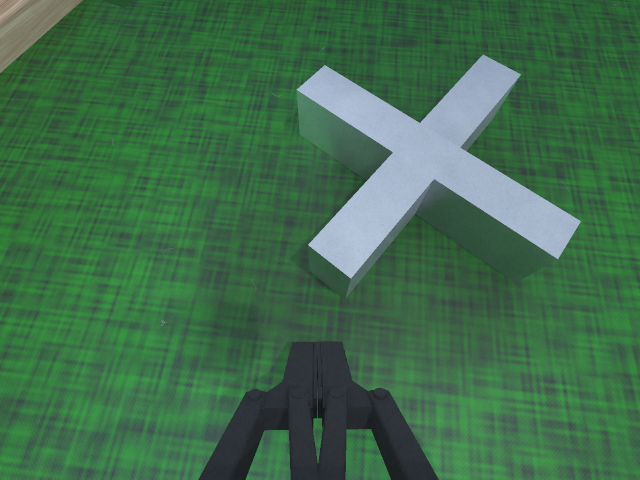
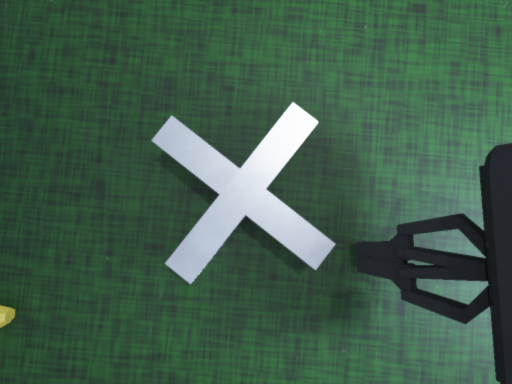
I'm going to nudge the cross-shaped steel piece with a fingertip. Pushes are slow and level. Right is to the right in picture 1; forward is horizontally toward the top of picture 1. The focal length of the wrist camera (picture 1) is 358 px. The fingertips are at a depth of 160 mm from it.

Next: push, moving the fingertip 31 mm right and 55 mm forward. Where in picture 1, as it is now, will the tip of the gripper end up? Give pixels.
[378, 238]

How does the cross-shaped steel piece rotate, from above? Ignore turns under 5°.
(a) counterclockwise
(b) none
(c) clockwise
b

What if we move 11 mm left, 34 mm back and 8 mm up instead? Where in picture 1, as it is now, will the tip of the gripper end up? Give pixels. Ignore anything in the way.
[289, 439]

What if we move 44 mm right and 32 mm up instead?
[436, 341]

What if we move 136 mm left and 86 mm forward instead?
[65, 184]
